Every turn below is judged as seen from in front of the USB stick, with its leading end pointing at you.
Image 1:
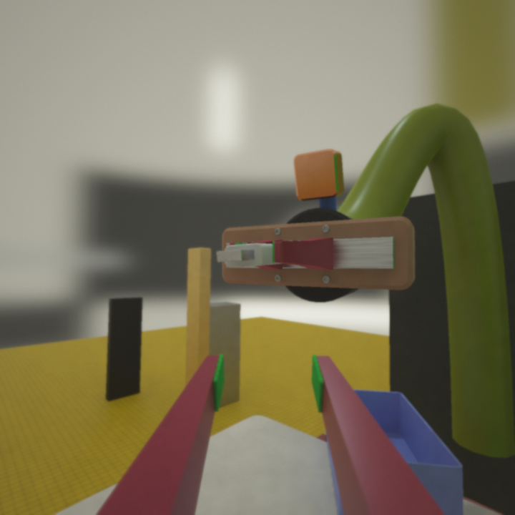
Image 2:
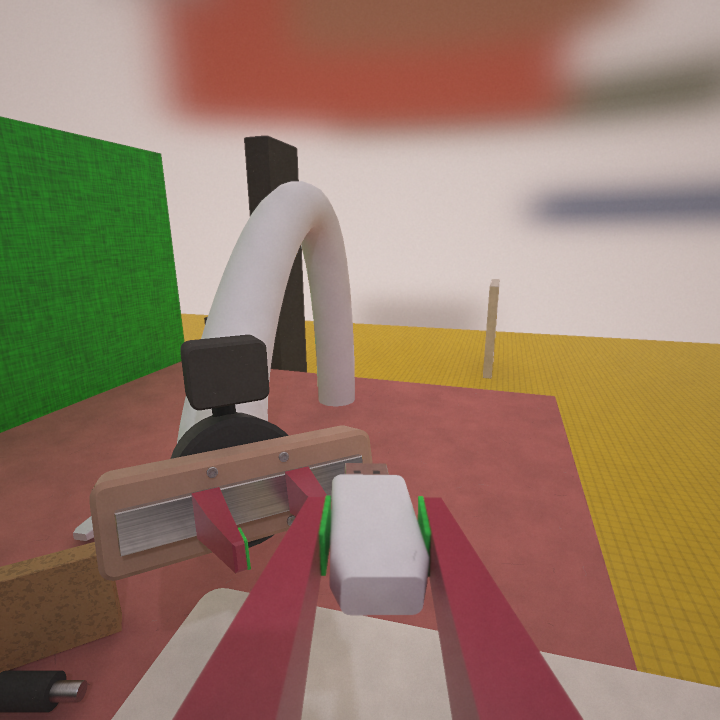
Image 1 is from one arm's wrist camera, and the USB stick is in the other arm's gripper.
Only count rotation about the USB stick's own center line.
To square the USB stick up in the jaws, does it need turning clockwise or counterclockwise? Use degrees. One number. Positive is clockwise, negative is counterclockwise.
+3
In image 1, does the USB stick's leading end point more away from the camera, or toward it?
Toward
